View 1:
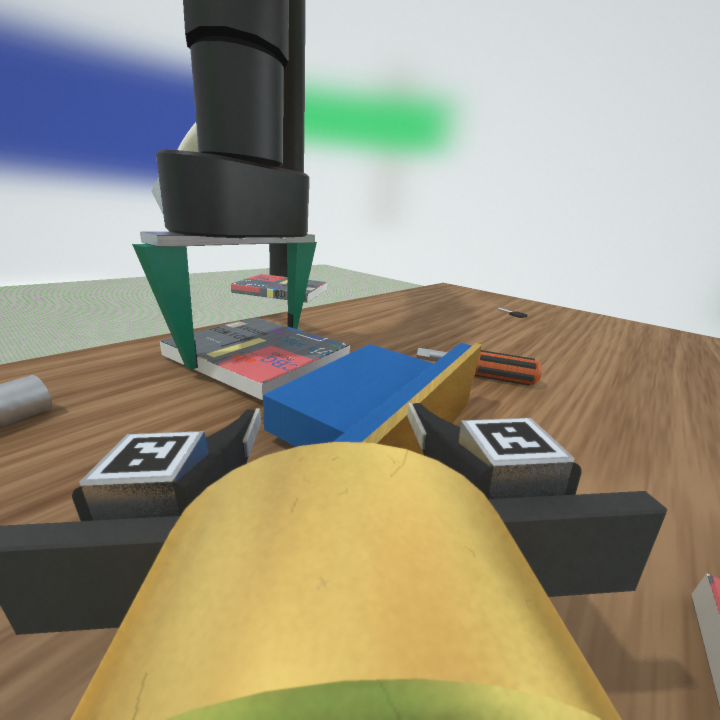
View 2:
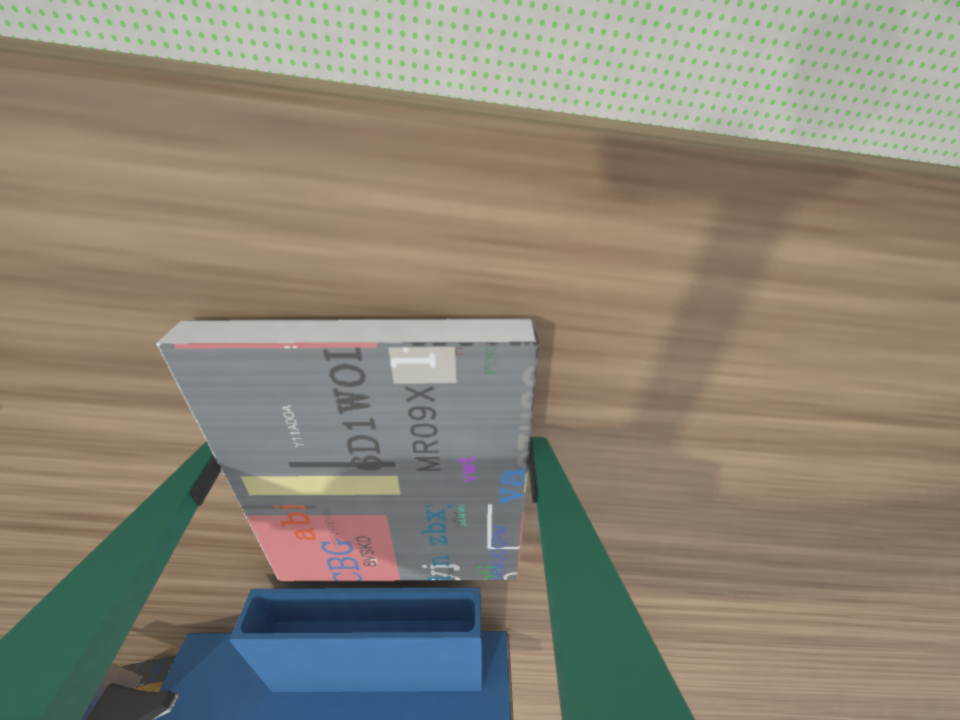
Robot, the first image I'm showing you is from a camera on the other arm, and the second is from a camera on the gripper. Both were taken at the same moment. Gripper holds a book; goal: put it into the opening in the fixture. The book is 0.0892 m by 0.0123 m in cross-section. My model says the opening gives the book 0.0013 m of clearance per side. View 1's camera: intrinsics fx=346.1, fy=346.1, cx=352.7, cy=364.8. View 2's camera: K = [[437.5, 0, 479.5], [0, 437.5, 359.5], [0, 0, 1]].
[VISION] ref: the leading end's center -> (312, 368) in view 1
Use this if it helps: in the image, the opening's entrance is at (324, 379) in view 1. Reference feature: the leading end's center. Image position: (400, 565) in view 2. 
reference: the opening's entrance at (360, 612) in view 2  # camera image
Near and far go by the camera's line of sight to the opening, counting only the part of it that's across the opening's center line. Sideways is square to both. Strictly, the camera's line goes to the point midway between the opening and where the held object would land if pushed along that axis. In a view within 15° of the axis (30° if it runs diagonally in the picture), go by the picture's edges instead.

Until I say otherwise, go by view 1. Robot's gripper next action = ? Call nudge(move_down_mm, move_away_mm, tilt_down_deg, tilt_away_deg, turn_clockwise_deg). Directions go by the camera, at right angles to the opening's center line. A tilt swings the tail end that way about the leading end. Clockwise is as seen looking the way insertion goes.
nudge(3.7, -18.6, -1, -1, 0)

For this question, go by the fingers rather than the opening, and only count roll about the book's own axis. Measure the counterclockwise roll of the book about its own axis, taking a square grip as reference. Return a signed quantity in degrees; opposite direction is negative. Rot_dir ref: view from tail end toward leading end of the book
0
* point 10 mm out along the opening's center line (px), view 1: (311, 374)
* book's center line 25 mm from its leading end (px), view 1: (285, 359)
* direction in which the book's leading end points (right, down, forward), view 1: [0.83, 0.27, -0.49]
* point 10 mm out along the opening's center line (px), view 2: (356, 600)
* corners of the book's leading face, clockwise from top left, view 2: (288, 552), (515, 551), (517, 578), (278, 579)
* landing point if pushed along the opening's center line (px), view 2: (406, 595)
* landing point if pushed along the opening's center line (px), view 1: (341, 379)

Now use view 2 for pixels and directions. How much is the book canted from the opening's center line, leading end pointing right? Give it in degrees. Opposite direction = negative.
-1

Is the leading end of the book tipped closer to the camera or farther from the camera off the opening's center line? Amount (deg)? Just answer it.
1° closer
